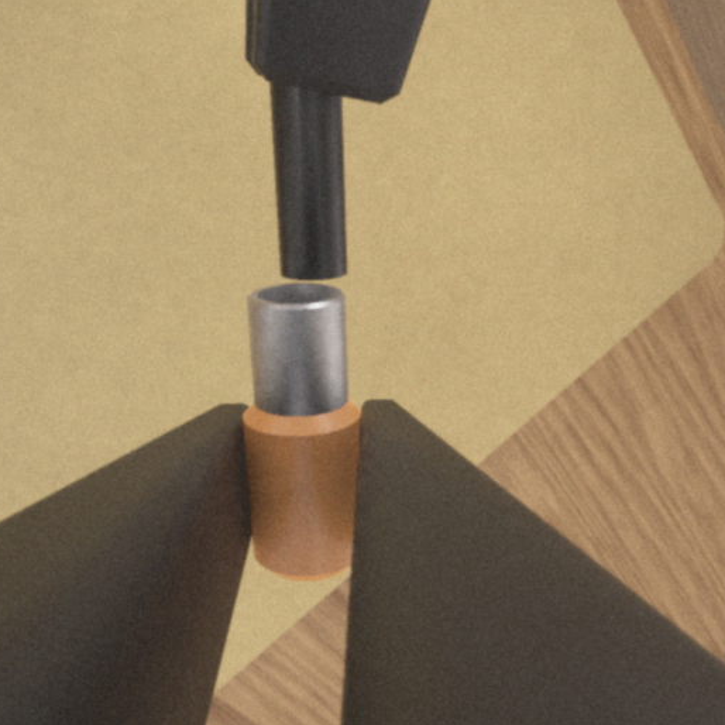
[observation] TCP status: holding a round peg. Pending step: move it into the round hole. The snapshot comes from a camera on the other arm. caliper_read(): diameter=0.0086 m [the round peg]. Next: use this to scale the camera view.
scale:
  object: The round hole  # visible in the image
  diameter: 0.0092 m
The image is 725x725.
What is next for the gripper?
Move the round peg 2.3 mm to the left and 7.9 mm toward the viewer. Then push it straight in.
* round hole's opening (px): (295, 293)
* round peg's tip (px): (314, 273)
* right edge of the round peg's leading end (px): (347, 271)
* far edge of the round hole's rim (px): (295, 284)
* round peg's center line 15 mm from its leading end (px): (308, 149)
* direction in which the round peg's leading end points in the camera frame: [0.01, 0.91, 0.41]
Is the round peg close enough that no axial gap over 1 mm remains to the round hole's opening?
yes
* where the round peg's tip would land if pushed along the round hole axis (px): (314, 277)
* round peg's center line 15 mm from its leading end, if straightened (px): (308, 149)
